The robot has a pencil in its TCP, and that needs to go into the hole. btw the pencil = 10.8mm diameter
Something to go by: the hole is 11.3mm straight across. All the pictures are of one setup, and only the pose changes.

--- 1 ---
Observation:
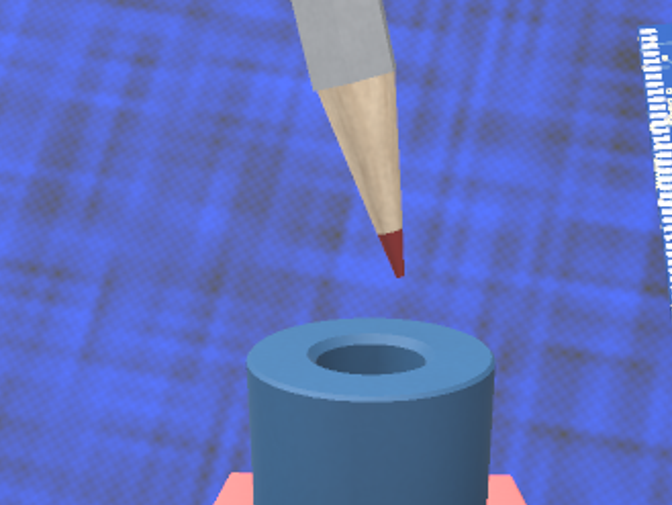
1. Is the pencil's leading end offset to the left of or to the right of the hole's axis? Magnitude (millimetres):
3.2 mm right
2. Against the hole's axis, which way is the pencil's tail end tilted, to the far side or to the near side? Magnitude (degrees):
1° to the far side
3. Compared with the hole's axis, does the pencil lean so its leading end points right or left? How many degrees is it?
14° right
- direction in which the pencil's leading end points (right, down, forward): [0.23, 0.89, 0.40]

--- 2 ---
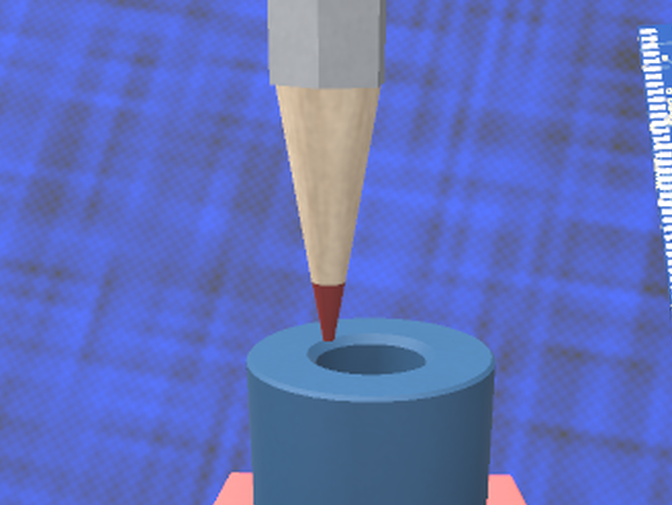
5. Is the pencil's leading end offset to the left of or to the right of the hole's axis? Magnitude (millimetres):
4.2 mm left
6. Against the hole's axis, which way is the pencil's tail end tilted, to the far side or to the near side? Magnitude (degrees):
0°
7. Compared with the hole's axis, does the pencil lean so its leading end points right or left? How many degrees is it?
1° left
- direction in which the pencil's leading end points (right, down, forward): [-0.02, 0.90, 0.44]

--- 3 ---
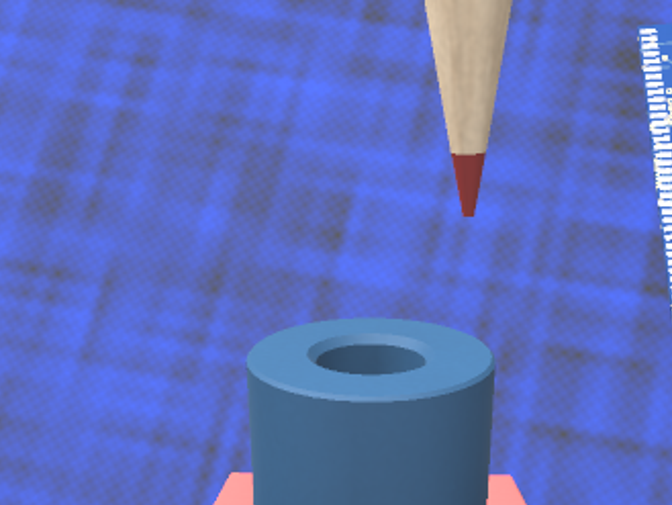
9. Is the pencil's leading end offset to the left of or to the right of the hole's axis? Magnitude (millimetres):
9.2 mm right
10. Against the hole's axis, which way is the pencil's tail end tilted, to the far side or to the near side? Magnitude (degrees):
0°
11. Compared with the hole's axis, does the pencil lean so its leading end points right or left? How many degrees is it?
3° right
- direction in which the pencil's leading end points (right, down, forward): [0.04, 0.90, 0.44]

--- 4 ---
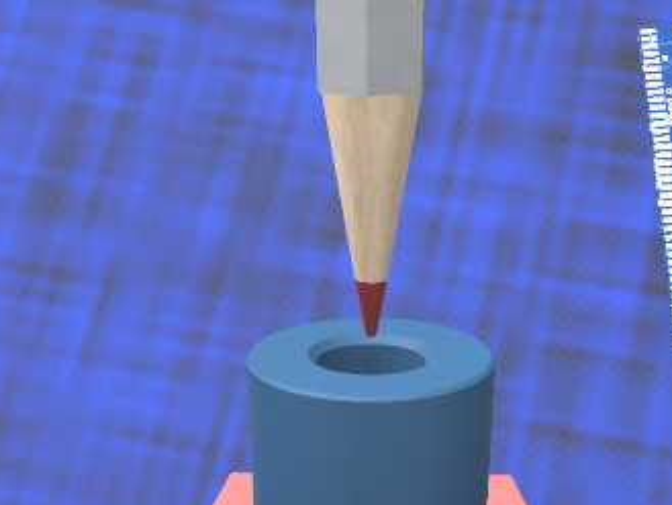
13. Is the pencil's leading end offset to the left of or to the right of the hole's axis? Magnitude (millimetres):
0.0 mm
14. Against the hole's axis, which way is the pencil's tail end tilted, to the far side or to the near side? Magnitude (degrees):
0°
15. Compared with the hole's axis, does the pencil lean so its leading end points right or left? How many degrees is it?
0°
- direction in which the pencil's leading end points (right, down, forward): [0.00, 0.90, 0.44]

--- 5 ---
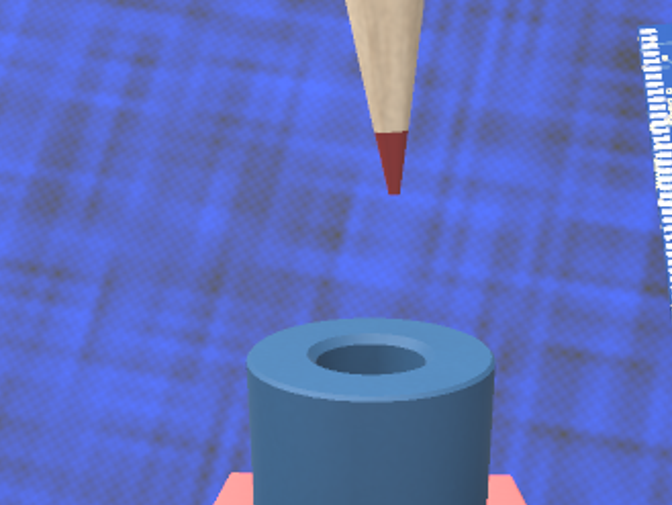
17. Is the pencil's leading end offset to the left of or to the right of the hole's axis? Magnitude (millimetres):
2.2 mm right
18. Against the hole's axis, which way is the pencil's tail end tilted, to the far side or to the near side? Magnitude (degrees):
2° to the far side
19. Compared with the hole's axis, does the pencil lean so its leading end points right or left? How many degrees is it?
3° right
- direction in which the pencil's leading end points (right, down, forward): [0.06, 0.91, 0.41]

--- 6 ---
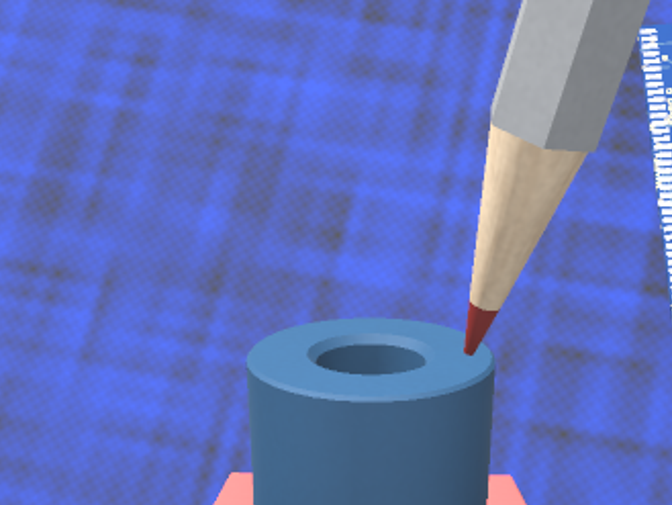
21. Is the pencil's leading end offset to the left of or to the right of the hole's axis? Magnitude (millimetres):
10.0 mm right
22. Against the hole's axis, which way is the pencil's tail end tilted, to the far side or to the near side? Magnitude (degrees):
11° to the near side
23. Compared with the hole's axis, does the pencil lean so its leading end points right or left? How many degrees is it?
13° left
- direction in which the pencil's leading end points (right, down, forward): [-0.22, 0.77, 0.60]
